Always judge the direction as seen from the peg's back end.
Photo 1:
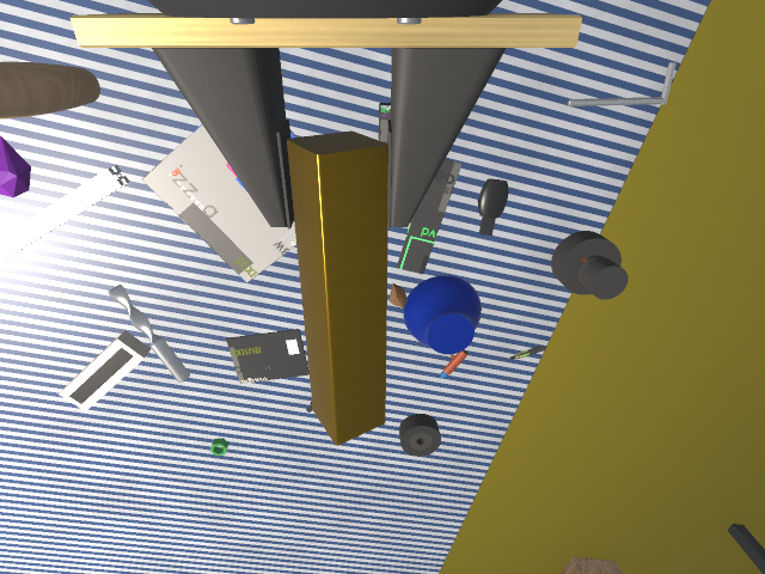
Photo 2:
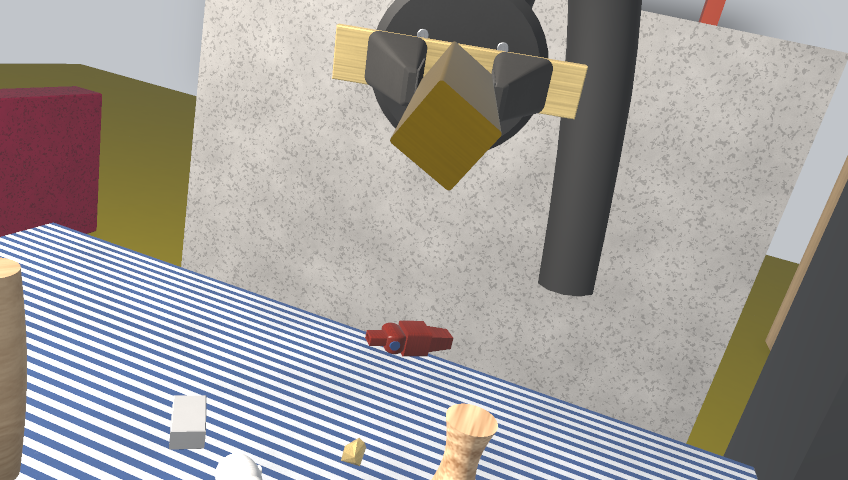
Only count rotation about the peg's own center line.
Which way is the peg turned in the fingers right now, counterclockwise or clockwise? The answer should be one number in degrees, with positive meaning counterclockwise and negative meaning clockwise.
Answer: 32

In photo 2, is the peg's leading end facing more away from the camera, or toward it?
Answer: toward
